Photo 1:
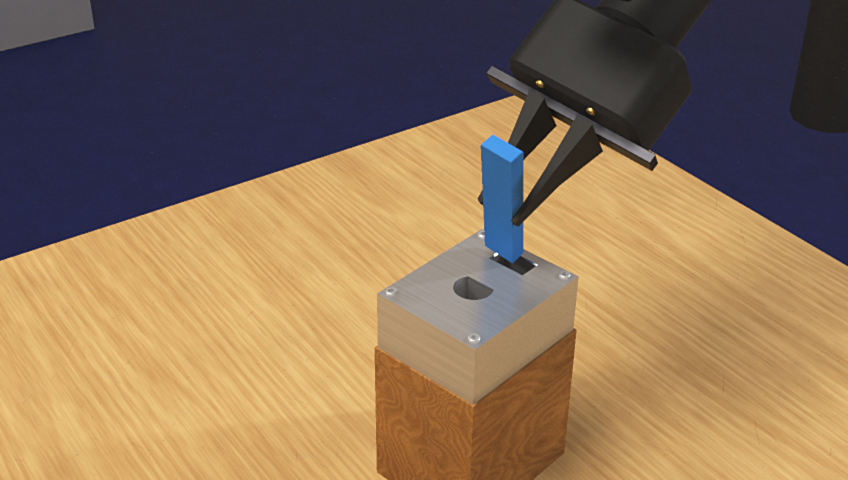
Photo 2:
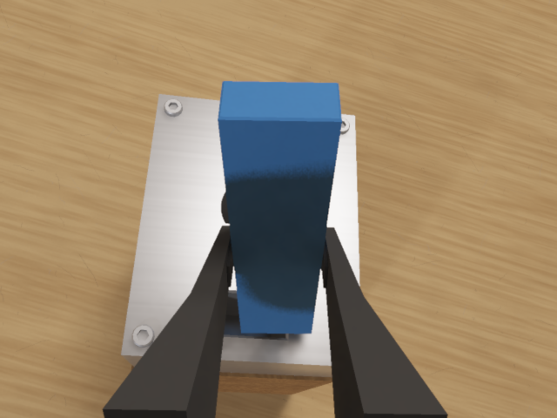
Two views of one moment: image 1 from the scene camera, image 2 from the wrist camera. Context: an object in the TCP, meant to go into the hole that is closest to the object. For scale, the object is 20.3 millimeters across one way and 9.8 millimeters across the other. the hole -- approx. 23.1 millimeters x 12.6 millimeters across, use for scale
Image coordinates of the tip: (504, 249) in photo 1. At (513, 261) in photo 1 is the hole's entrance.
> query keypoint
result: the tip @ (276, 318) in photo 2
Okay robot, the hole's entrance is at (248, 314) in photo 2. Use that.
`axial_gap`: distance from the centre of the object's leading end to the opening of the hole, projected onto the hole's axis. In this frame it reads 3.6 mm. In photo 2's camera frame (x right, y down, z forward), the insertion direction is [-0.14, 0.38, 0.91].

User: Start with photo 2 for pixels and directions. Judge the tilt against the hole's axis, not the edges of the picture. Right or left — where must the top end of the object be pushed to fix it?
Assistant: It must be pushed to the right.
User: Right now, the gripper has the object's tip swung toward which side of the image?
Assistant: Right
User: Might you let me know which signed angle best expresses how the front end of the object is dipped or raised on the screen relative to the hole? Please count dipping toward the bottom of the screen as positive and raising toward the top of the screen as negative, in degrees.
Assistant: +15°
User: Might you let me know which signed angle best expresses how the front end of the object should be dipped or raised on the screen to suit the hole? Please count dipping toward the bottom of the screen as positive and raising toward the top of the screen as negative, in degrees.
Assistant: -15°
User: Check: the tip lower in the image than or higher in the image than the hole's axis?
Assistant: lower
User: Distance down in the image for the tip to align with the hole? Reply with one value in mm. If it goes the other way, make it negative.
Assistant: -1.7
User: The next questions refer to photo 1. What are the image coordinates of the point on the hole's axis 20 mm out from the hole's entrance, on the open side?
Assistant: (515, 231)
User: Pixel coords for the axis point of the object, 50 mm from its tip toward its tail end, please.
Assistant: (502, 190)
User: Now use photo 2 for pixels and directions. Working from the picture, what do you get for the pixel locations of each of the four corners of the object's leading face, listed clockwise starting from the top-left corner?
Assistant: (243, 302), (310, 303), (311, 334), (241, 333)
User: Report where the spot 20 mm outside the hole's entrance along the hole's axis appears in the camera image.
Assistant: (255, 299)
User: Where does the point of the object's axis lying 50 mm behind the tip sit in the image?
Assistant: (278, 216)
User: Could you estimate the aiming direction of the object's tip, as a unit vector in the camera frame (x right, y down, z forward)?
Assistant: [-0.01, 0.61, 0.79]
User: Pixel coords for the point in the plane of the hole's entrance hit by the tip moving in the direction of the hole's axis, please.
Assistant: (275, 320)
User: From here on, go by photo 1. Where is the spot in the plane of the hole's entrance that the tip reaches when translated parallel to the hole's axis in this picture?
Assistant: (503, 254)
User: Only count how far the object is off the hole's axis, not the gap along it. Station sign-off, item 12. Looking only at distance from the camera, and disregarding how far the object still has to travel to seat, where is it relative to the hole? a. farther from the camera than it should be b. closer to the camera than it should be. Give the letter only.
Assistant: a
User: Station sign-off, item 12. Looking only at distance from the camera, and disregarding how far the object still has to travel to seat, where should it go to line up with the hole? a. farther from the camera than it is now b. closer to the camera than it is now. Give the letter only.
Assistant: b
